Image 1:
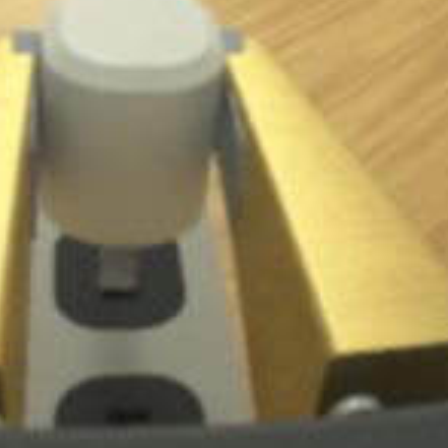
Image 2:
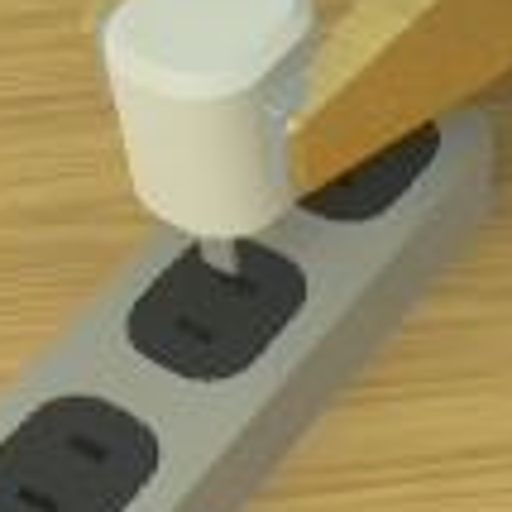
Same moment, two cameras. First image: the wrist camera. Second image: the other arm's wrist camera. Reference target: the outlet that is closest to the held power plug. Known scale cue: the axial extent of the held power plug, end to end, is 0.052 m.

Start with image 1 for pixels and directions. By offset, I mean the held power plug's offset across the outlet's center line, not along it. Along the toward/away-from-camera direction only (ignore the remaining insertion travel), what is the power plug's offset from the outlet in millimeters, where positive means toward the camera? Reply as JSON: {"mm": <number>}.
{"mm": 7.7}
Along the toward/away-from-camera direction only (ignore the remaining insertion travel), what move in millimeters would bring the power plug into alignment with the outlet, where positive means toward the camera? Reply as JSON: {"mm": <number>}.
{"mm": -7.7}
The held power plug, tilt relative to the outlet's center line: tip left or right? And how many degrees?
Left, 2°
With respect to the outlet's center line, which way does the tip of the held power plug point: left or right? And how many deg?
Left, 2°
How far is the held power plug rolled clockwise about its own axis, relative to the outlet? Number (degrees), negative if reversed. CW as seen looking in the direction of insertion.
1
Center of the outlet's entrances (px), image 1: (118, 271)
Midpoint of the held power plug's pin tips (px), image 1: (115, 263)
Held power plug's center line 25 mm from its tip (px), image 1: (123, 159)
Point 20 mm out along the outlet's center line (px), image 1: (120, 196)
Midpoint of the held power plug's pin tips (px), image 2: (243, 243)
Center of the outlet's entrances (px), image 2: (217, 305)
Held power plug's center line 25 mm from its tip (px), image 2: (226, 139)
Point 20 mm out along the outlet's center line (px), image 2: (206, 229)
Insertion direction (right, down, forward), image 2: [0.04, 0.55, 0.83]
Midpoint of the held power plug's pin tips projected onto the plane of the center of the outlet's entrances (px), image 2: (248, 280)
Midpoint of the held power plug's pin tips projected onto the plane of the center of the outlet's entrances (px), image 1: (114, 299)
